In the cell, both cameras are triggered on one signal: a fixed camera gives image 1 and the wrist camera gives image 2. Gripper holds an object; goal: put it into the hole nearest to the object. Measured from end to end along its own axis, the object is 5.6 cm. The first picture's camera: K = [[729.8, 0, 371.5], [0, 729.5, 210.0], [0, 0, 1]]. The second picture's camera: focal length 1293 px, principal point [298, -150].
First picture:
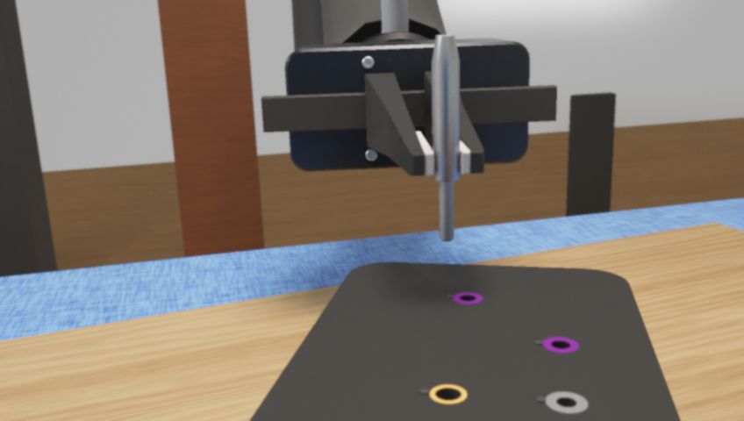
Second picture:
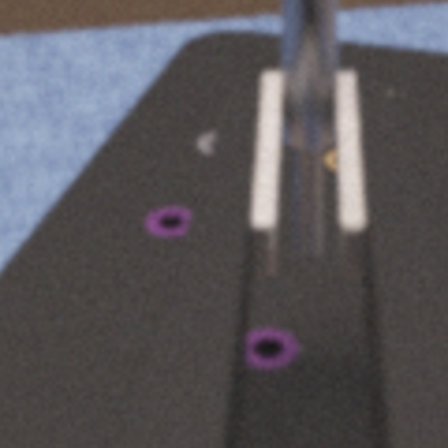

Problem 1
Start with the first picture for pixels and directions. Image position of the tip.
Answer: [446, 240]
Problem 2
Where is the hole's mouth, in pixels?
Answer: [467, 298]
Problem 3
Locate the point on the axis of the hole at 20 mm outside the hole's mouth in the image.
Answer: [467, 230]
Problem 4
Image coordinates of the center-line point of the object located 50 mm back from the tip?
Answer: [445, 59]
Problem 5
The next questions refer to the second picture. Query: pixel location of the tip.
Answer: [307, 255]
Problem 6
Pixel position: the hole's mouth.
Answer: [268, 348]
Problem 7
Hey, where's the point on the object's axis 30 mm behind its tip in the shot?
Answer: [309, 52]
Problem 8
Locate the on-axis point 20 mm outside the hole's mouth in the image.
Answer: [267, 225]
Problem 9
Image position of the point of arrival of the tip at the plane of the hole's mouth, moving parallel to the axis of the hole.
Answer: [306, 359]
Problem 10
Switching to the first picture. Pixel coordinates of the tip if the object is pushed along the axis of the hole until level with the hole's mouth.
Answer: [447, 296]
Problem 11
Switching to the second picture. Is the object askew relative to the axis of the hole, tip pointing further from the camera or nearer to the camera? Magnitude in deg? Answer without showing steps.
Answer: Nearer, 2 degrees
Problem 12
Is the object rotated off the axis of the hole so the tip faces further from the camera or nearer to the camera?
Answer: Nearer
